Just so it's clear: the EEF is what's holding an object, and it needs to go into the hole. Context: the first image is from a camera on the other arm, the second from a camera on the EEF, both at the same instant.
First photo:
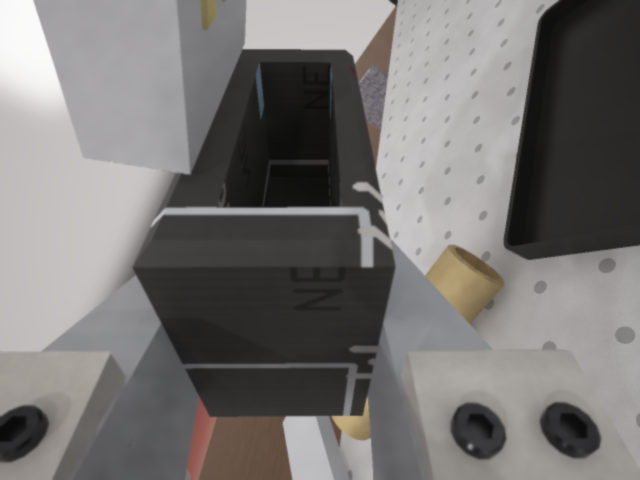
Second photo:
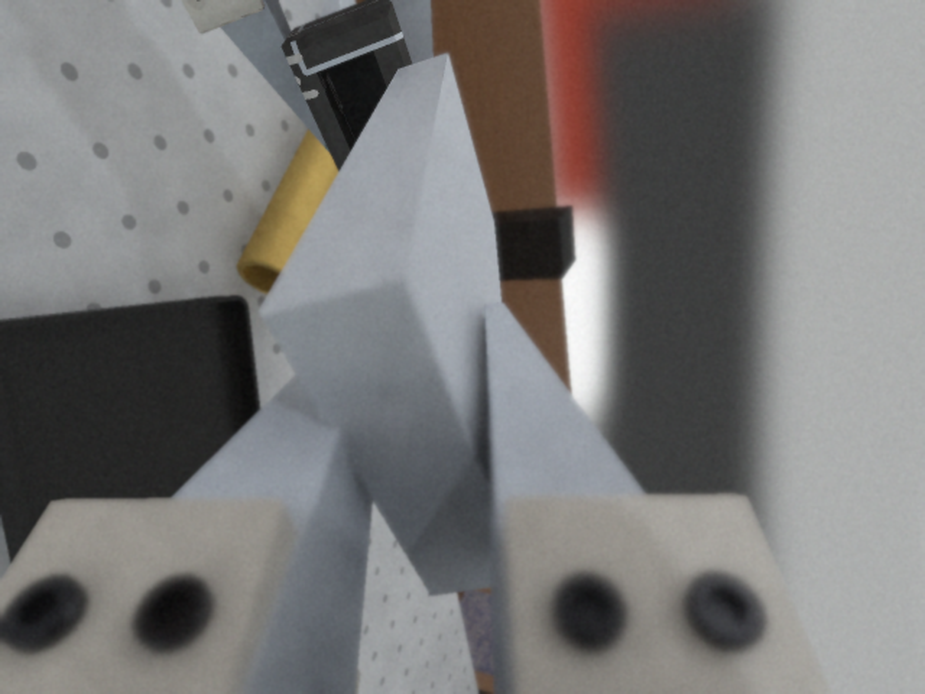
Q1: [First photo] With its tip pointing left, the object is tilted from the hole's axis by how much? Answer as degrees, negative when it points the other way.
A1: 9
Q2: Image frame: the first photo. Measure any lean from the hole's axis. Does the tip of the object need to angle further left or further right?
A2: Further right
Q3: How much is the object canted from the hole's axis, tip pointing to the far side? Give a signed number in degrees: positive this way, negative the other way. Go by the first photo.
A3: 5
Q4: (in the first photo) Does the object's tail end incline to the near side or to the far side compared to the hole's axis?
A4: near side
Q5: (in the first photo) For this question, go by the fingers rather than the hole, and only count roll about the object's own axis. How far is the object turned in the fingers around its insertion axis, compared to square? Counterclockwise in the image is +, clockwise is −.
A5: 15°
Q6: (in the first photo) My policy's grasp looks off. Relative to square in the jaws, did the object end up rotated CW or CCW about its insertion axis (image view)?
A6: CCW
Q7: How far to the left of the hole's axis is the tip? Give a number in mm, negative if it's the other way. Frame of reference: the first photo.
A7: 17
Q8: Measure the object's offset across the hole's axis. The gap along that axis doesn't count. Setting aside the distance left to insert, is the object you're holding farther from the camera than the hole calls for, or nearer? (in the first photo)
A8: Farther
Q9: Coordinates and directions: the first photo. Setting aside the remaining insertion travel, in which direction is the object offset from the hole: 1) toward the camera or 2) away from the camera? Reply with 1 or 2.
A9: 2
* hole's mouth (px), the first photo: (289, 114)
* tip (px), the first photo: (185, 86)
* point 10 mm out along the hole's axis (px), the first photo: (286, 52)
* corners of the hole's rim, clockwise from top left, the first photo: (259, 62), (330, 62), (342, 207), (216, 207)
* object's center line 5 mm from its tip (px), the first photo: (183, 57)
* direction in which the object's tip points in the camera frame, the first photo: [-0.18, 0.67, 0.72]
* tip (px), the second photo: (450, 151)
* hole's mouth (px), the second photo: (382, 154)
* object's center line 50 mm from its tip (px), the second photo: (443, 225)
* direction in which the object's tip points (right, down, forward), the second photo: [0.01, -0.59, 0.81]
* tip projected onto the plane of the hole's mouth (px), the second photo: (448, 148)
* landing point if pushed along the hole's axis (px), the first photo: (189, 102)
